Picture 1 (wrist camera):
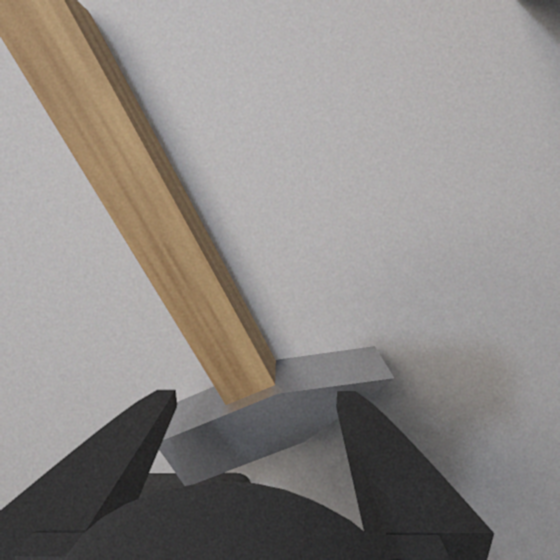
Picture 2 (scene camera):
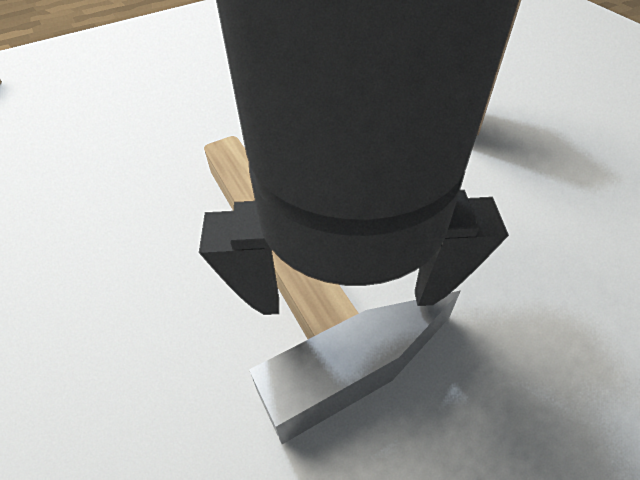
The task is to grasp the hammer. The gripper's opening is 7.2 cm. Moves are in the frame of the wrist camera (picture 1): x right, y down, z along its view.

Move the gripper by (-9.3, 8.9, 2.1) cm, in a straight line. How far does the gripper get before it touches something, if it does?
All the way
